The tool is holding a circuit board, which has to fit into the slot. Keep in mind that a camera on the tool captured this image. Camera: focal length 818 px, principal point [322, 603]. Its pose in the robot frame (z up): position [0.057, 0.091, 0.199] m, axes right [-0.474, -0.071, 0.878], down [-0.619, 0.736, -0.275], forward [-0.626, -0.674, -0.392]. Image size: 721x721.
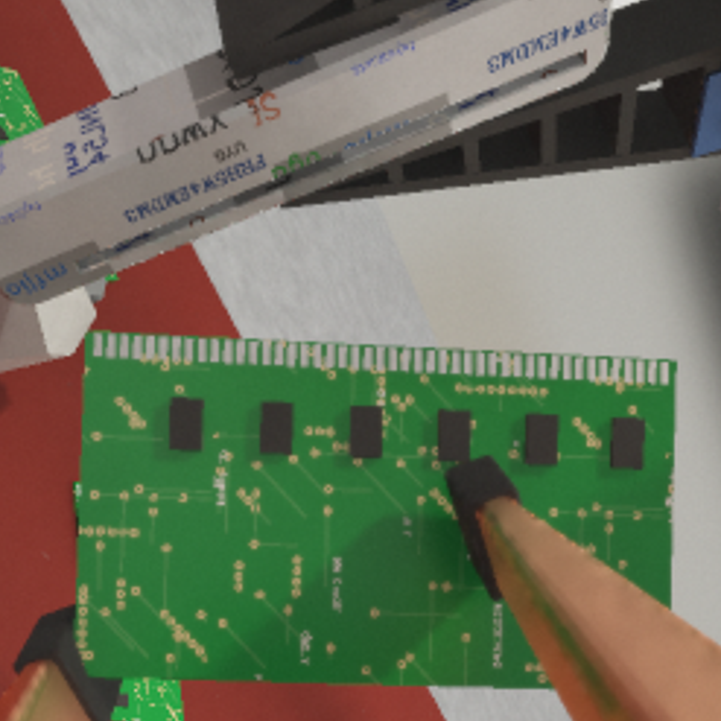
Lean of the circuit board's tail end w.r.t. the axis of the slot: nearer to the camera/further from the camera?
further
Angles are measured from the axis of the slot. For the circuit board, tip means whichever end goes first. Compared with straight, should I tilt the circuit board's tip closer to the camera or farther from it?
Farther from the camera.
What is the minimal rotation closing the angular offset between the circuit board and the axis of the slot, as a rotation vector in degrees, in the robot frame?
[22, 12, -14]
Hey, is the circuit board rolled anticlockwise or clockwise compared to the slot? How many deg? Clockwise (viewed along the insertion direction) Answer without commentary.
clockwise, 15°
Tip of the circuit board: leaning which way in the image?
Right
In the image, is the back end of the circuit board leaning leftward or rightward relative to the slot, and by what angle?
Leftward, 22°
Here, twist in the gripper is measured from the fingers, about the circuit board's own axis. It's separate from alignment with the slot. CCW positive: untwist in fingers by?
+11°
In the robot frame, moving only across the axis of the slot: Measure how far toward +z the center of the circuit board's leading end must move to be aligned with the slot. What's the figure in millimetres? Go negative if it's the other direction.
1.1
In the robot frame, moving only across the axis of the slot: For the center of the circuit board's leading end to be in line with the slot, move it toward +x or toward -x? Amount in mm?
+x, 2.6 mm
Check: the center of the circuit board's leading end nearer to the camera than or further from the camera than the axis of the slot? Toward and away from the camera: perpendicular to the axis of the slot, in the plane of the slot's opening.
further
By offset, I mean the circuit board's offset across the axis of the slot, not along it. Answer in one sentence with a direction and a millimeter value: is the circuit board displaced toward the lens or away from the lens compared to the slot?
It is displaced 3.0 mm away from the lens.
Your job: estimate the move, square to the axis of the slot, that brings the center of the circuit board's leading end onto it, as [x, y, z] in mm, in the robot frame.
[2.6, 1.0, 1.1]
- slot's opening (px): [321, 166]
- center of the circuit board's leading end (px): [386, 346]
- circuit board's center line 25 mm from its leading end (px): [381, 503]
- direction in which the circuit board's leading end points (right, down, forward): [0.03, -1.00, 0.02]
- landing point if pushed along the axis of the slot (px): [323, 181]
